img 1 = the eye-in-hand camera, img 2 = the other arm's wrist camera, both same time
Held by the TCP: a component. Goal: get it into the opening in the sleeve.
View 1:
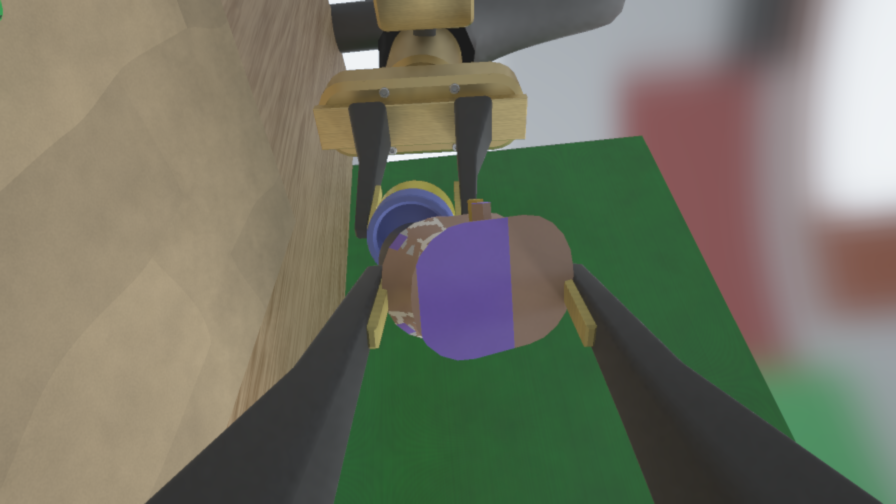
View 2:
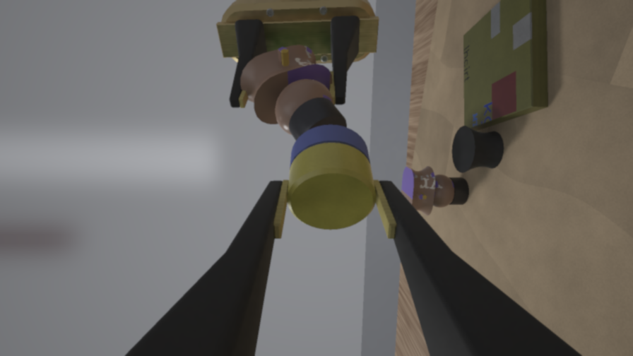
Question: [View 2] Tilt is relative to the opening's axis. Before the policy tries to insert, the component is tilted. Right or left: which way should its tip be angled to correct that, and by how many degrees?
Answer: Left, 27 degrees

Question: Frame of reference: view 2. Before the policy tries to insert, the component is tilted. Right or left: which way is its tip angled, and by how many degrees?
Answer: Right, 27 degrees

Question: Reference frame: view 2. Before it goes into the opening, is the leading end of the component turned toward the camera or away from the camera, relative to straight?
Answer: away

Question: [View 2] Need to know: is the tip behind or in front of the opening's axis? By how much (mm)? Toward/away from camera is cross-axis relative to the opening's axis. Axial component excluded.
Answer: 1.4 mm behind

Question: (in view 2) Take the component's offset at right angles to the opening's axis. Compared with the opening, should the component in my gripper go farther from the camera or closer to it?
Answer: It should go closer to the camera.

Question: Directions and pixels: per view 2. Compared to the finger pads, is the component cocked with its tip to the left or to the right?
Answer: Right
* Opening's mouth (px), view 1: (411, 239)
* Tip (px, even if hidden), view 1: (413, 259)
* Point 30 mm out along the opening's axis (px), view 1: (403, 275)
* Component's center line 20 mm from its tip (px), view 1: (444, 269)
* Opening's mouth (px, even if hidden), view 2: (329, 156)
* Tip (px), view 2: (324, 136)
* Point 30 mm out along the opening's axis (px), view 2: (327, 113)
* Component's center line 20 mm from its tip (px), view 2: (303, 106)
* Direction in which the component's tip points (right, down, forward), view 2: [0.47, 0.71, -0.52]
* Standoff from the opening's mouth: 14.9 mm
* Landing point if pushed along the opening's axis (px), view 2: (325, 159)
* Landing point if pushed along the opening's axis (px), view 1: (416, 243)

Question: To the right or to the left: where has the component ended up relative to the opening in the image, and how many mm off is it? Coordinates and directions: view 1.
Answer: To the right, 1.7 mm
